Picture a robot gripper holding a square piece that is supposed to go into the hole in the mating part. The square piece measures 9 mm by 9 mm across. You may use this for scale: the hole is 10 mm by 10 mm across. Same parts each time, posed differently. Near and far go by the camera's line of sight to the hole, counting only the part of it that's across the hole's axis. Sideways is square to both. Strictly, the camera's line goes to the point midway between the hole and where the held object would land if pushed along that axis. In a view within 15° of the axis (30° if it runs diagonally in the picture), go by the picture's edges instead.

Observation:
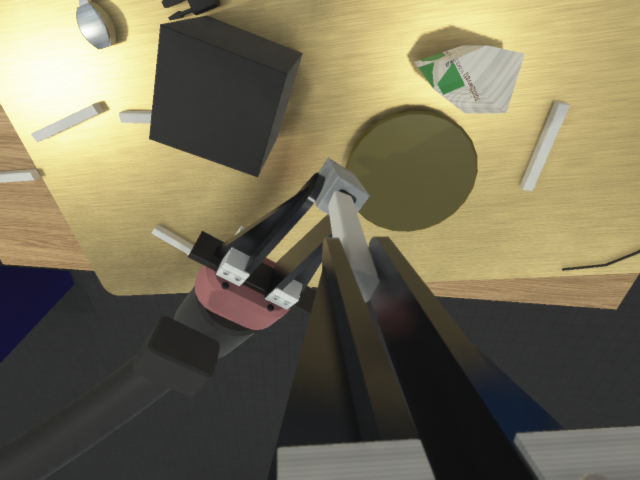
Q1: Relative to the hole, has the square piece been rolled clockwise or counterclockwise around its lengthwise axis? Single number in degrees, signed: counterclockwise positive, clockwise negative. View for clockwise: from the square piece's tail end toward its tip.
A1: 11
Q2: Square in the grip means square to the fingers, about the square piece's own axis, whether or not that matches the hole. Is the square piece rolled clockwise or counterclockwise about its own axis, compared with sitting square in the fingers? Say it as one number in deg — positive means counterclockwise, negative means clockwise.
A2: -21
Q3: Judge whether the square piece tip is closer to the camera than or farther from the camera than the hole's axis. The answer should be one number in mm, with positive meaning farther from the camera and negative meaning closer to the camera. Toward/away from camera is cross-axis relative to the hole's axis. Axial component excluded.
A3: -1.2

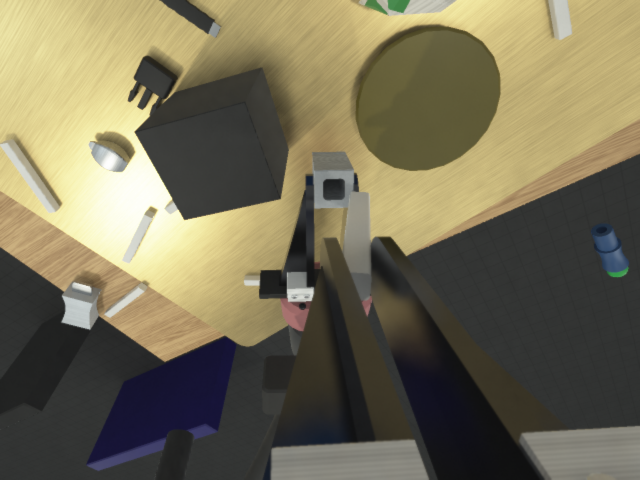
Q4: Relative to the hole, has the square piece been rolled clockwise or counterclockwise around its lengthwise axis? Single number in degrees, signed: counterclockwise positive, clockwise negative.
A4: -2
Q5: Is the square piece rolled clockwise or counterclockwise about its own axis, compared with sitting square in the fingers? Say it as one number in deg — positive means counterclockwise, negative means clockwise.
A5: 0
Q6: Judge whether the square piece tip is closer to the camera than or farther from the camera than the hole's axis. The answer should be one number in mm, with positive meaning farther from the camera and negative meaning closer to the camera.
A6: 9.0

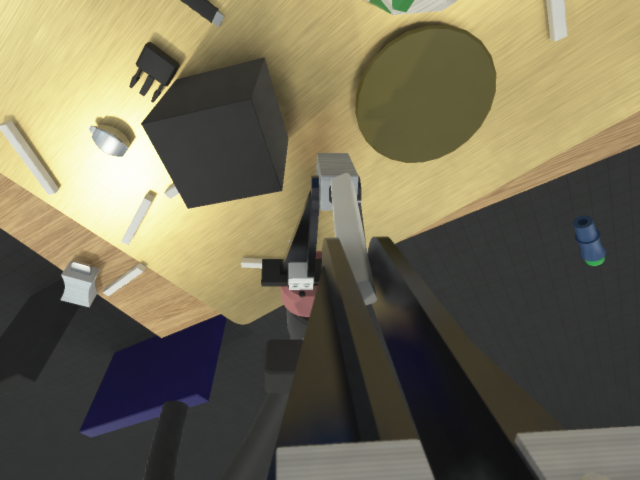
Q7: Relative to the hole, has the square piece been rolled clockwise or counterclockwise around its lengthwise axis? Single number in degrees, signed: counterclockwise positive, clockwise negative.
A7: 24
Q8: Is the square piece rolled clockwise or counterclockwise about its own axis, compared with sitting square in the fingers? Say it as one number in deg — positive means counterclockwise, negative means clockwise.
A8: 25
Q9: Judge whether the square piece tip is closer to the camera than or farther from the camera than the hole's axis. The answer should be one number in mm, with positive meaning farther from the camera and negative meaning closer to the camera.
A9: -8.9
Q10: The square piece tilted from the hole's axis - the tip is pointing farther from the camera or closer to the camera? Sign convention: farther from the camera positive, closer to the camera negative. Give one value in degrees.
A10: -4

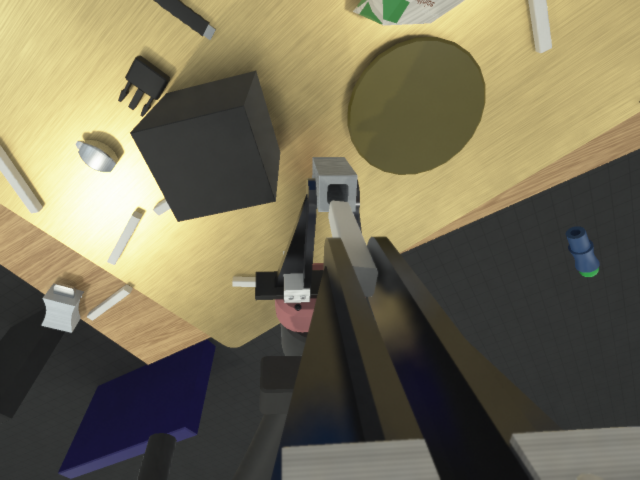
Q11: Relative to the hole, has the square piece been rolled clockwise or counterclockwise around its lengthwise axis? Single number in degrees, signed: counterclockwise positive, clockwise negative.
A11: -6
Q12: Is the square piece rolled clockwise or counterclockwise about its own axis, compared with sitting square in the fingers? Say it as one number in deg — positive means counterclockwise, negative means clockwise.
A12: -6
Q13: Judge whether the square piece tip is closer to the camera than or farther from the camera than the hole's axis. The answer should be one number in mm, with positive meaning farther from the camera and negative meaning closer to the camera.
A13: 5.7
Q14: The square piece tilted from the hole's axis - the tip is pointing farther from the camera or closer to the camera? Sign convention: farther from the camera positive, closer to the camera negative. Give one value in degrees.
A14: 5

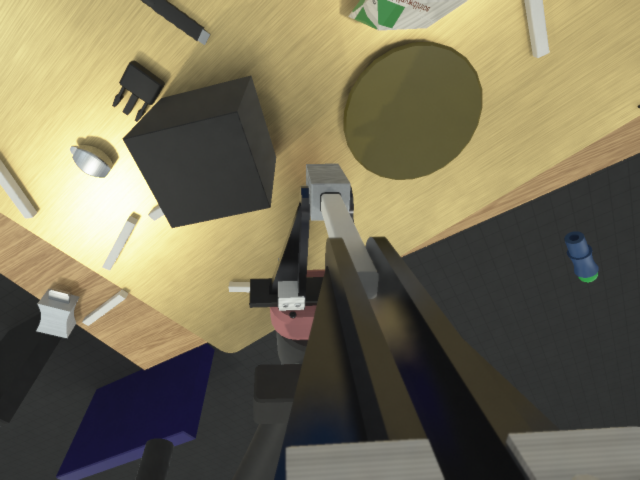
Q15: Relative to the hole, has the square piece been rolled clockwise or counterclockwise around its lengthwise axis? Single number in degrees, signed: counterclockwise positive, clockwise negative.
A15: 0
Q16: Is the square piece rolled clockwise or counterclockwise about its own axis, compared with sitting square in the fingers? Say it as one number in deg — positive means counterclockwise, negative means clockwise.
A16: 0
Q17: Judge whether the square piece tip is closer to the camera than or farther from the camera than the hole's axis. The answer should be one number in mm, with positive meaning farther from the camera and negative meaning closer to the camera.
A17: 0.0
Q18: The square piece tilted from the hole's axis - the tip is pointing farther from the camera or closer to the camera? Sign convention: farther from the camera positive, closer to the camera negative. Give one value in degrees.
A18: 0

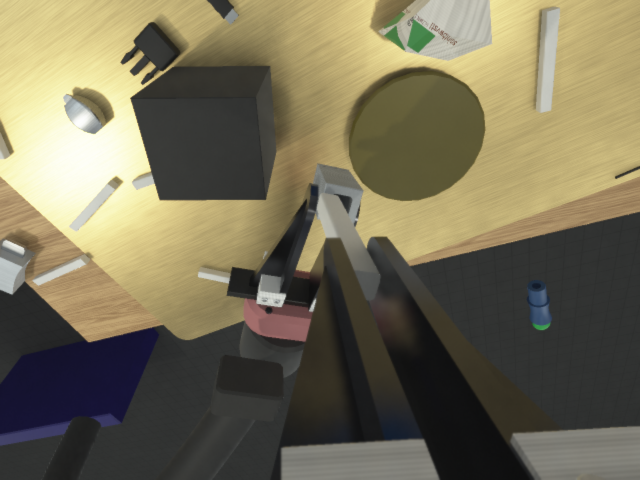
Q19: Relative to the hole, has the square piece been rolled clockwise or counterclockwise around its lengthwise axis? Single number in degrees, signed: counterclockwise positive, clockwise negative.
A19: 0
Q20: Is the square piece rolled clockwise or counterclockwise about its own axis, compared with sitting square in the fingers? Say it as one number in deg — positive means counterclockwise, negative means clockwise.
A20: -12
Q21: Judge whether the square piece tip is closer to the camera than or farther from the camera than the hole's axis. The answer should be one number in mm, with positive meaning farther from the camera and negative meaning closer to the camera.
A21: -3.6
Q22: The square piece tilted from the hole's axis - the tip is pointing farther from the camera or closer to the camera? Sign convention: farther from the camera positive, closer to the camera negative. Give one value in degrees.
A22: 0

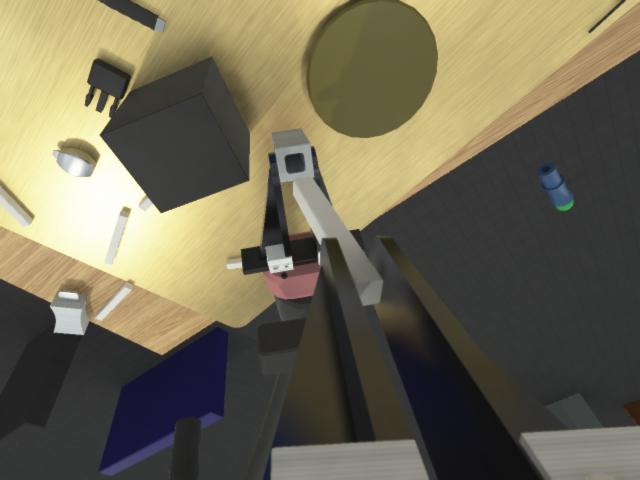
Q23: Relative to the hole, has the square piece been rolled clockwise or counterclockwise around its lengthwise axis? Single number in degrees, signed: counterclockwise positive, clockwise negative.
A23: -8
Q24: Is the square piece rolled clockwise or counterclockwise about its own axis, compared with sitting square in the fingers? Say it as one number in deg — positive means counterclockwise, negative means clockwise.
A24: -1
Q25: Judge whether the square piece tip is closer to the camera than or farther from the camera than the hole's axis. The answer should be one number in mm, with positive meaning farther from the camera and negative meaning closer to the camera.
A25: 2.6
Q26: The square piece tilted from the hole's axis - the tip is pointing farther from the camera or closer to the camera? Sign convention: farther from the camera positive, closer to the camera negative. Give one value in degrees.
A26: -9

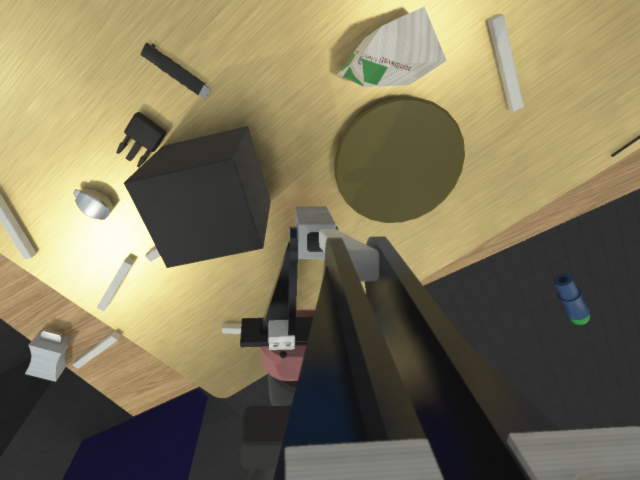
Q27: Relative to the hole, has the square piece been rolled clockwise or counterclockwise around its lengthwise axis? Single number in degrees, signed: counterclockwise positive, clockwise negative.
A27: 1
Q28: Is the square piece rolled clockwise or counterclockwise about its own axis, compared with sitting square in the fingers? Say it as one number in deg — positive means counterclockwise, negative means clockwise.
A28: 0
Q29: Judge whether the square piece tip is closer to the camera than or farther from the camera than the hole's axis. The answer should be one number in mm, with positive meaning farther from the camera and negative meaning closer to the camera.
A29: -1.5
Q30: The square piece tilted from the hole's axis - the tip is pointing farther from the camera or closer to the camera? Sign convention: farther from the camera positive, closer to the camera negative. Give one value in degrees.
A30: 10
